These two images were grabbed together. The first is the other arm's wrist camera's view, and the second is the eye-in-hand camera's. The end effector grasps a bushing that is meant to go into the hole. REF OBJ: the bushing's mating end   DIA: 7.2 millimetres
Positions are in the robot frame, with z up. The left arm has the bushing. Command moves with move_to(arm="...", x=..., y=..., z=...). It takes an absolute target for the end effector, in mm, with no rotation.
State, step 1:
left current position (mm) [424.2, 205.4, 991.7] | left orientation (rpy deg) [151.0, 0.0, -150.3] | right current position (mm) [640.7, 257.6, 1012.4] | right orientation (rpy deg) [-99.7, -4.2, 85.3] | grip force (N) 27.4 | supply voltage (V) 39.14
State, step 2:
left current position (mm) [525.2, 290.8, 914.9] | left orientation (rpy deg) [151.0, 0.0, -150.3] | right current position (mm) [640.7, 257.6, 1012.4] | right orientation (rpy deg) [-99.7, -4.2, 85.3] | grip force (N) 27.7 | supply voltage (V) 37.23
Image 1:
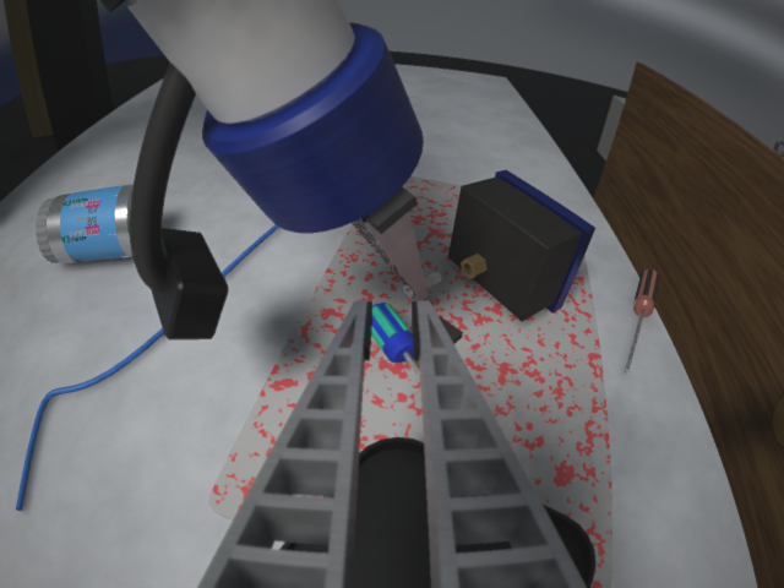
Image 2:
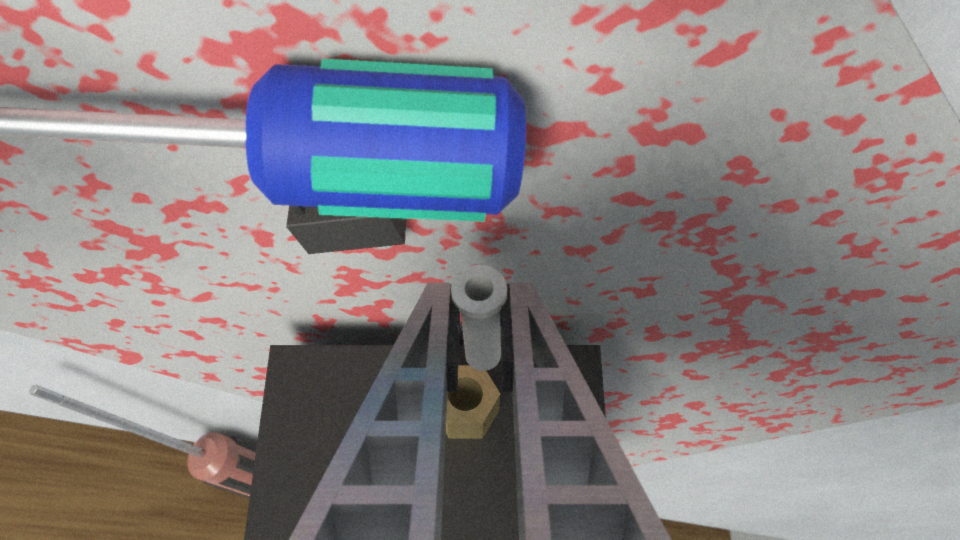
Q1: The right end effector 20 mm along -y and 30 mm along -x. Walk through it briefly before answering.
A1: Now at [640.7, 257.6, 1012.4]
Move by [-30.0, -20.0, 0.0]
x: 640.7 - 30.0 = 610.7
y: 257.6 - 20.0 = 237.6
z: 1012.4 + 0.0 = 1012.4
Answer: move_to(arm="right", x=610.7, y=237.6, z=1012.4)
